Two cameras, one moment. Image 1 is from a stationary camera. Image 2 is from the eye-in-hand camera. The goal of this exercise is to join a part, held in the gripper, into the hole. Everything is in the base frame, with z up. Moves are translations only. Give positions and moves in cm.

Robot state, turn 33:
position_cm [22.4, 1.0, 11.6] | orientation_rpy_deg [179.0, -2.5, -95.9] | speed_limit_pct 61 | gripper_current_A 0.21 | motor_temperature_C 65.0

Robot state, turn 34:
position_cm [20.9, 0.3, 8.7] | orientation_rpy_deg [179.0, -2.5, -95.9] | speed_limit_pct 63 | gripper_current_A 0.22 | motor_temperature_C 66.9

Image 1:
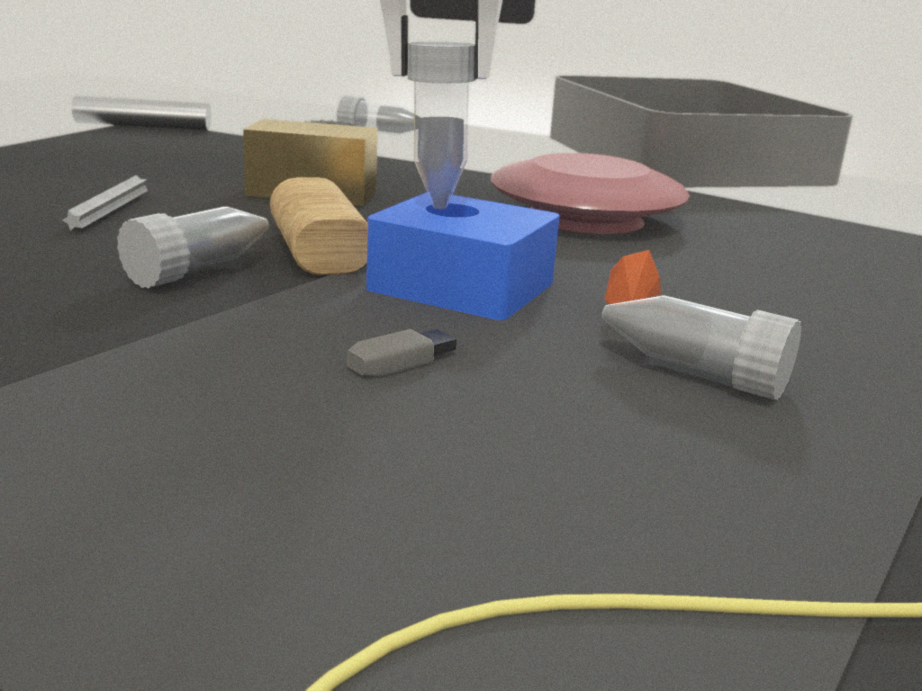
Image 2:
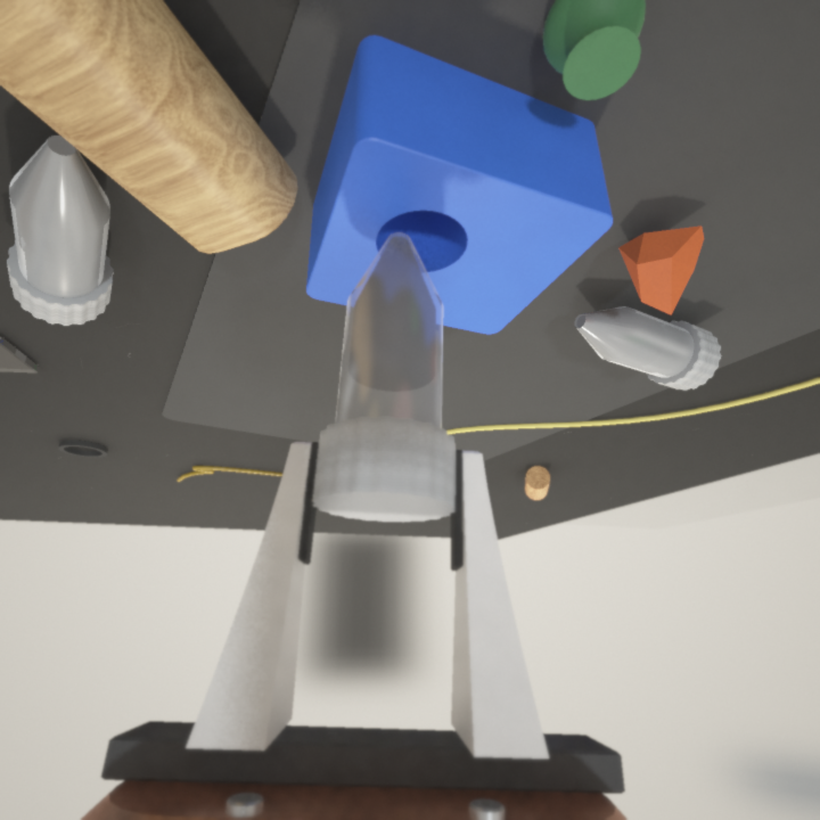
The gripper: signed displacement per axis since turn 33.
[-1.5, -0.7, -2.9]
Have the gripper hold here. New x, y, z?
[20.9, 0.3, 8.7]
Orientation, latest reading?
[179.0, -2.5, -95.9]
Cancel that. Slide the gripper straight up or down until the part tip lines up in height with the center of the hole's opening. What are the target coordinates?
[20.9, 0.3, 8.7]
